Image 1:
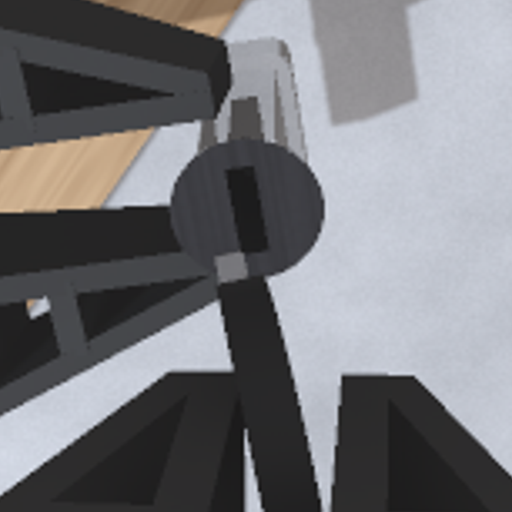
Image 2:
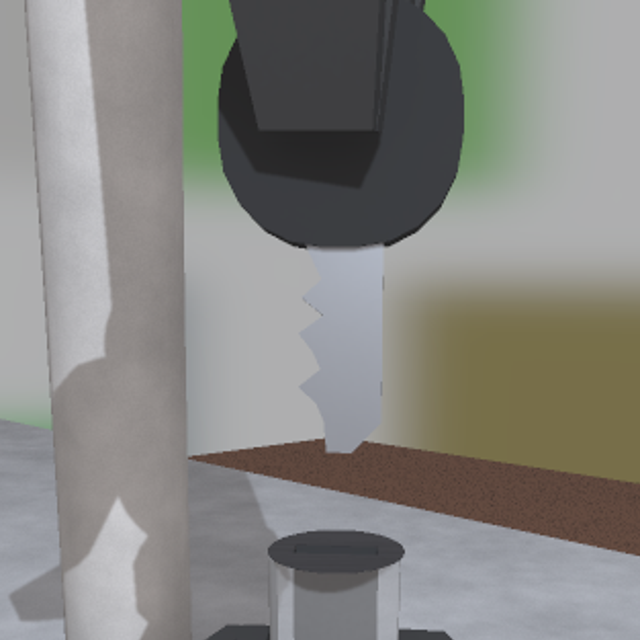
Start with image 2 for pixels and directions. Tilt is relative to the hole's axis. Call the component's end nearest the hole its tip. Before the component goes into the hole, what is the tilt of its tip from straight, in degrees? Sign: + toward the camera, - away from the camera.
+8°
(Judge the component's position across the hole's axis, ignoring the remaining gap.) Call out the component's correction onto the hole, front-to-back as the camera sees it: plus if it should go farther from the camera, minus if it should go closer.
+1.4 mm
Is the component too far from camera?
No
